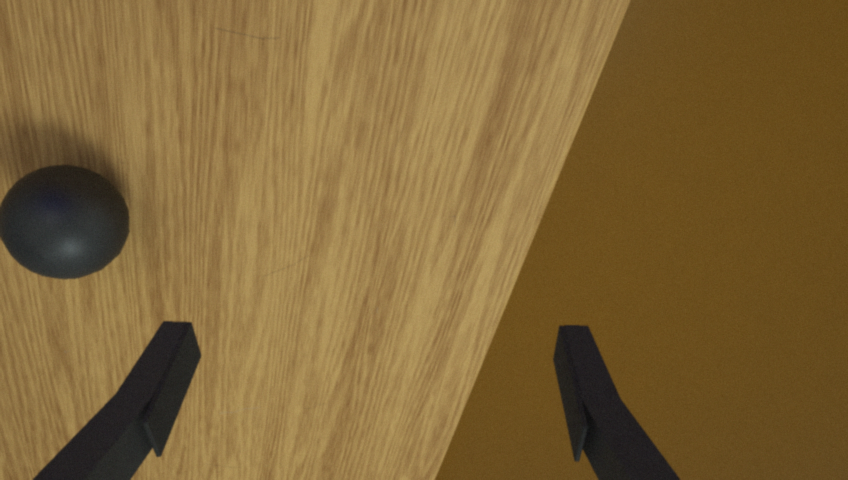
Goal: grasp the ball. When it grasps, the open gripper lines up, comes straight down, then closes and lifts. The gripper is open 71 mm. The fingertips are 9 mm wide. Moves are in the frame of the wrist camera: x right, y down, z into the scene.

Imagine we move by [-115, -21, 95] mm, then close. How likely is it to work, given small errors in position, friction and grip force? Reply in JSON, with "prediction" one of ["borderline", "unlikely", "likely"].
{"prediction": "likely"}

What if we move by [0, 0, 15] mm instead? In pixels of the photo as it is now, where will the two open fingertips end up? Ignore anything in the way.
[221, 328] and [541, 331]

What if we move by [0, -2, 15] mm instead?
[221, 318] and [541, 321]

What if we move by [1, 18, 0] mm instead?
[203, 429] and [562, 433]

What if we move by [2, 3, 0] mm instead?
[209, 353] and [567, 357]
